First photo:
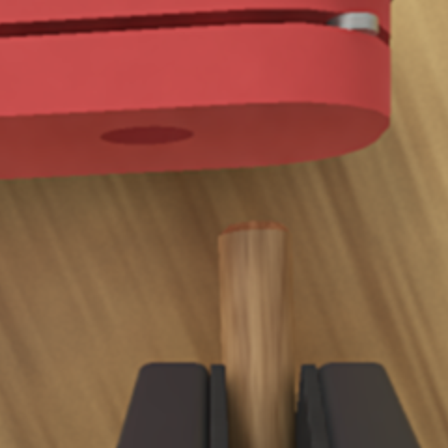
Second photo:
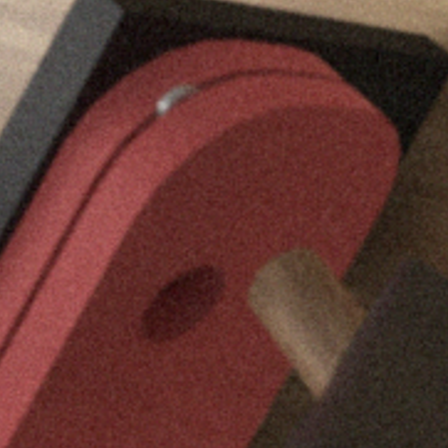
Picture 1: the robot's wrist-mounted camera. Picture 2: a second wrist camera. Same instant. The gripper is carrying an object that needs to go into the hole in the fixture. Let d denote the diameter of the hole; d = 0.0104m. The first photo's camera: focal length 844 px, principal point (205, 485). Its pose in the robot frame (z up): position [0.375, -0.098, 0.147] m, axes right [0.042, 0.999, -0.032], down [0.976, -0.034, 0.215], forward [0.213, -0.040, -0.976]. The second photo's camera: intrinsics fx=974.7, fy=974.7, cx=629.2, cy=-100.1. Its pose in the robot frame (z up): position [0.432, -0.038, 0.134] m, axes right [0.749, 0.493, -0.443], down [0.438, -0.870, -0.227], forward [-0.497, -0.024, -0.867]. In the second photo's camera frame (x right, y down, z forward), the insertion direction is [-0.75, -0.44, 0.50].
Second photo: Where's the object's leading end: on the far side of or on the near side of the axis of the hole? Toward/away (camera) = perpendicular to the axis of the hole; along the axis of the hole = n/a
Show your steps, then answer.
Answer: The second photo: tip at (279, 273), hole at (184, 303)
The first photo: tip at (254, 226), hole at (147, 136)
Let g be the gap along the axis, d the offset away from the second photo's camera, and s the offset to the right in the second photo
s ≈ 9.1 mm
In the second photo it looks 4.1 mm out along the axis: 0.83 g + 0.56 d - 0.02 s = 4.1
In the first photo it looks 11.6 mm across the axis (right is positive): -0.52 d + 0.85 s = 11.6
Solving: g = 10.2 mm, d = -7.4 mm
=> Near side
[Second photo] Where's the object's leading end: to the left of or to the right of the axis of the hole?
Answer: Right
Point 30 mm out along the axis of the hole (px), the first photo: (161, 404)
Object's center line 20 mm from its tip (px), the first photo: (259, 404)
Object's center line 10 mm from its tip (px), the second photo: (326, 333)
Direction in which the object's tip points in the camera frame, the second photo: [-0.70, -0.42, 0.57]
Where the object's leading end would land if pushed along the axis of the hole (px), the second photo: (229, 218)
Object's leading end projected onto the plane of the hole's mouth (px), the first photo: (252, 129)
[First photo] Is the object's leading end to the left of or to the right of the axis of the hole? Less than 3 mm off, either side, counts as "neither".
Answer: Right
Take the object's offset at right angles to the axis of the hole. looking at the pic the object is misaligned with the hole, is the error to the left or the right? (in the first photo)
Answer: to the right
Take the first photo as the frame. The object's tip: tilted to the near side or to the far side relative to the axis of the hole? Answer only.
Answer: Far side
